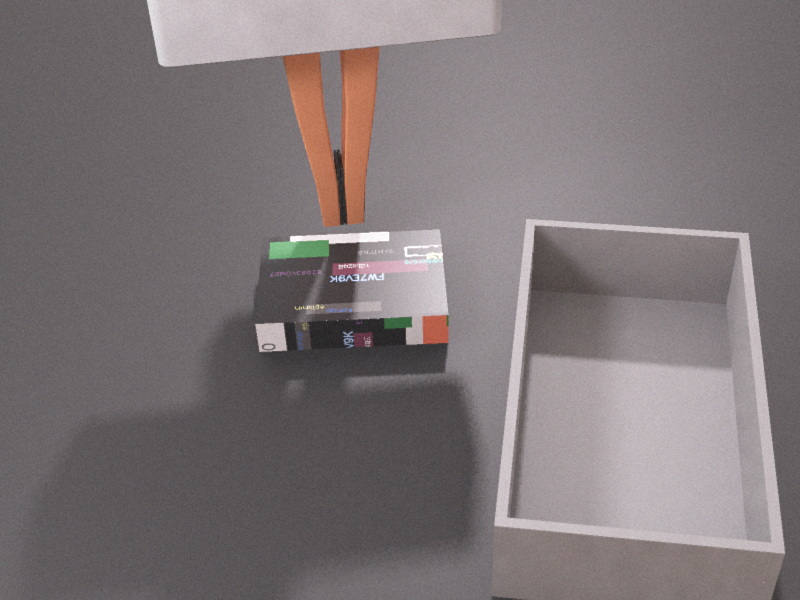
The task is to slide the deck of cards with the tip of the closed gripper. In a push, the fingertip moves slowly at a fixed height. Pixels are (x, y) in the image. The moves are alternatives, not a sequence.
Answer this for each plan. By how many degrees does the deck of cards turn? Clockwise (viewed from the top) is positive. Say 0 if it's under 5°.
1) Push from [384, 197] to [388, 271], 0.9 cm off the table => 14
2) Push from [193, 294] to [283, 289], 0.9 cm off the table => 0
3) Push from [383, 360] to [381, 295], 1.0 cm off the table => -15
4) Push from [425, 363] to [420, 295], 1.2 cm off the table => -23
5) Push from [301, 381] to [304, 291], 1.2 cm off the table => 25
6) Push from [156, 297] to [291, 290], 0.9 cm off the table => 0
